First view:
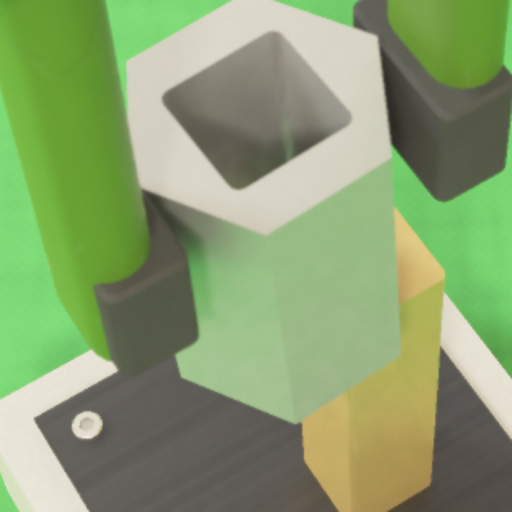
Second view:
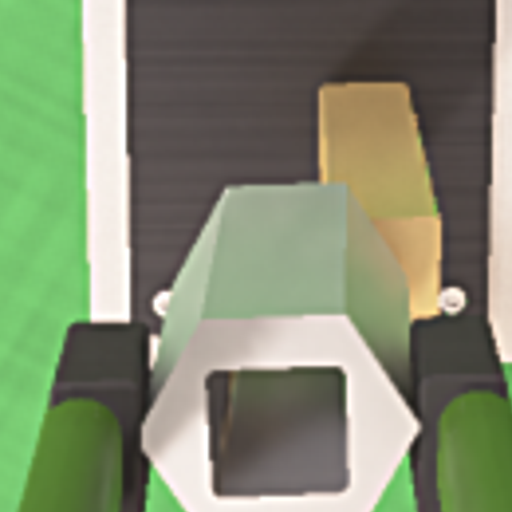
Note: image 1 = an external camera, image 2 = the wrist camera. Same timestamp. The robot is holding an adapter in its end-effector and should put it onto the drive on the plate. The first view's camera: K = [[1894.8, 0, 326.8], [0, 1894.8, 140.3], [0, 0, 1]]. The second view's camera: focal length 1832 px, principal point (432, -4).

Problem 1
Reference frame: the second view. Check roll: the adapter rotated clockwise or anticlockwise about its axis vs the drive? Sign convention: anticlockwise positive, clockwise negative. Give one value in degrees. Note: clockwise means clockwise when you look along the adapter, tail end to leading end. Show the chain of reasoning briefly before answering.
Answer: Across its leading end, its midline runs from (180, 284) to (400, 275)
Matched to the drive, that would run from (180, 280) to (400, 280)
So it's rolled about 2° anticlockwise
So: 2
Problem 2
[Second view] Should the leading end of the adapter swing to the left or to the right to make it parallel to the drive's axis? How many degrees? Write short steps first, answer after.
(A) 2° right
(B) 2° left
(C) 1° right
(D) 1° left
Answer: Leading end at (290, 280)
30 mm back along its center line: (281, 393)
If it were straight, that would be at (292, 397)
The difference has a component of 10.5 px to the left
At about 10.2 px/mm, that's 10.5 / 10.2 = 1.0 mm
Its tail end leans asin(1.0 / 30) = 2° that way, so its leading end points to the right
So: B
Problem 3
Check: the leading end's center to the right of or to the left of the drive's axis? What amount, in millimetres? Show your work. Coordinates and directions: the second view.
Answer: Leading end at (290, 280), drive at (384, 269)
Gap along the axis ≈ 0.6 mm
Pushed straight on, it lands at (290, 277)
Its miss has a component of 94.6 px to the left
Scale that way ≈ 8.72 px/mm
Offset = 94.6 / 8.72 = 10.8 mm
So: 10.8 mm left
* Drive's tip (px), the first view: (367, 261)
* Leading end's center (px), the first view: (286, 311)
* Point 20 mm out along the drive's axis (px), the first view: (367, 160)
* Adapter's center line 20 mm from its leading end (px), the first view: (272, 214)
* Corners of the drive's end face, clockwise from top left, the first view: (287, 246), (384, 193), (448, 276), (350, 332)
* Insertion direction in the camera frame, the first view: [0.02, 0.56, 0.83]
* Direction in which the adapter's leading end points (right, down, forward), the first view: [0.05, 0.55, 0.83]
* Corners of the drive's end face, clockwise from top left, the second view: (329, 218), (441, 217), (438, 320), (329, 322)
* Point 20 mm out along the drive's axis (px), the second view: (395, 342)
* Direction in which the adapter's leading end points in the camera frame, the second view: [-0.05, -0.22, 0.97]
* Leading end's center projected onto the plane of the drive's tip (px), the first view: (287, 314)
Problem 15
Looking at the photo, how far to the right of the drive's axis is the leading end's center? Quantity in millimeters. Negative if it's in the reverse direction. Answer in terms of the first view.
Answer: -8.9
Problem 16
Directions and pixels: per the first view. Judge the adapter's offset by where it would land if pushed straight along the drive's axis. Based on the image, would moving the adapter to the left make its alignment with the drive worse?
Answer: Yes
